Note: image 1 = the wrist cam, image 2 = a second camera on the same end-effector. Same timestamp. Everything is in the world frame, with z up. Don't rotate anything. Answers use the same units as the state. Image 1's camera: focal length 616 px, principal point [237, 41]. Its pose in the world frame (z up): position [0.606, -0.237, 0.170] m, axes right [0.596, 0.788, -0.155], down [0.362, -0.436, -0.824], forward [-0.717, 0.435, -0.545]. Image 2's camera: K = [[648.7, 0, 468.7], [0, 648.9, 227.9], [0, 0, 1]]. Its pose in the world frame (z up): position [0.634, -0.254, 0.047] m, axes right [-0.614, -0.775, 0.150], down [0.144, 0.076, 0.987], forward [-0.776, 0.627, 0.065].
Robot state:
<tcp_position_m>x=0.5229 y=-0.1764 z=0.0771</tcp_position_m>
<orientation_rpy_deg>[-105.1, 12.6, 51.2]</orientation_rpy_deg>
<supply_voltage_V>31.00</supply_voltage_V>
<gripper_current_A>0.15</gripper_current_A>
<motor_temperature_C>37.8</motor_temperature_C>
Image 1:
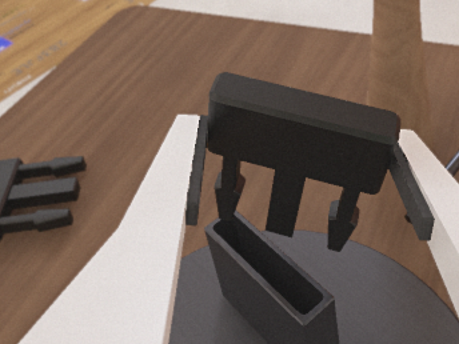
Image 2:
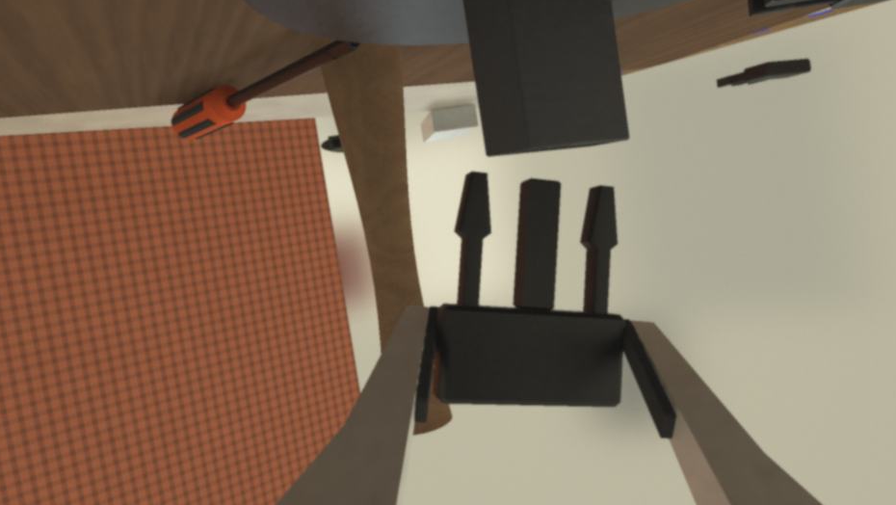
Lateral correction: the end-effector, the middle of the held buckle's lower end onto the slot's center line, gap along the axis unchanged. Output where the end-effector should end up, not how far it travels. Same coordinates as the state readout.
x=0.5239 y=-0.1836 z=0.0771

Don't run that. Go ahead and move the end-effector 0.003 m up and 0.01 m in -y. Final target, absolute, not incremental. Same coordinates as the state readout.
x=0.5229 y=-0.1864 z=0.0801
